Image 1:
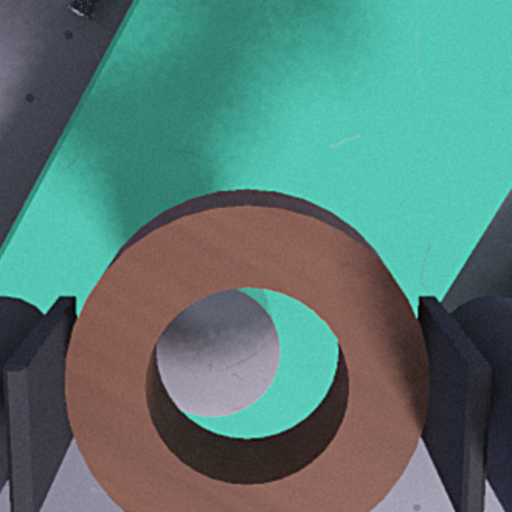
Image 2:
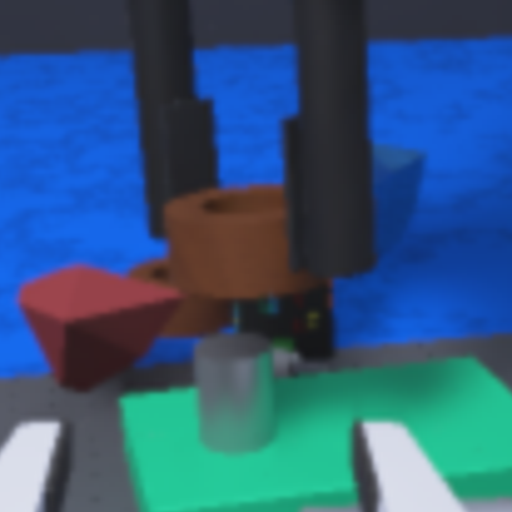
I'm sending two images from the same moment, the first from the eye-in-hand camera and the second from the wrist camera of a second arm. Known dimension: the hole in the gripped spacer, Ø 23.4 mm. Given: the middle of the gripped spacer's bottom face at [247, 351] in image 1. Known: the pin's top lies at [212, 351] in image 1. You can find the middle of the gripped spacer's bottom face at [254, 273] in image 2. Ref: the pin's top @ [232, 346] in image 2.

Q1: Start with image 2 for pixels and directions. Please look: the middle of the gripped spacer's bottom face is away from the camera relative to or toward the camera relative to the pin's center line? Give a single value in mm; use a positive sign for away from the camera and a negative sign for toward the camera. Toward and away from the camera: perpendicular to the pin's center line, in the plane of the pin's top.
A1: 0.0
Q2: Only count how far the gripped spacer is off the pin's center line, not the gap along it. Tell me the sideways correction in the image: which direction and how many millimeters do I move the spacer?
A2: Left, 6.2 mm
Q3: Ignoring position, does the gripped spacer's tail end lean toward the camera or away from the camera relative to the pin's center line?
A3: Away
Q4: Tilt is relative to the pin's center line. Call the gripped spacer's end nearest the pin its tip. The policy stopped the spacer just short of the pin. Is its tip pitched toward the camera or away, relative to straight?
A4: Its tip is pitched toward the camera.
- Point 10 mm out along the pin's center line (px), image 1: [214, 369]
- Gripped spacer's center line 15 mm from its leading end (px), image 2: [250, 214]
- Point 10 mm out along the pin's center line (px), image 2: [231, 308]
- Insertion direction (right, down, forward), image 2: [0.05, 0.95, 0.31]
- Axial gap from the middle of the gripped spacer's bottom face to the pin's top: 19.0 mm
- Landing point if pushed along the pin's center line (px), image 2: [257, 345]
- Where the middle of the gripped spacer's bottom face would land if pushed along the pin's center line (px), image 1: [240, 319]
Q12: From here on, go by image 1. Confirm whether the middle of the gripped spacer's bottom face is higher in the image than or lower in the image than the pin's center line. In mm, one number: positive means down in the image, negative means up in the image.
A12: -4.7
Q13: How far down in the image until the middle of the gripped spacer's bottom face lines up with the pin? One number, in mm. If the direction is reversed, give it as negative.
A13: 4.7
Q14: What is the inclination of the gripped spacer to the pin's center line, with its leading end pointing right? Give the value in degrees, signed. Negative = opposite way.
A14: 3
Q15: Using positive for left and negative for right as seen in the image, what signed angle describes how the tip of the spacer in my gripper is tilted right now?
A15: -3°
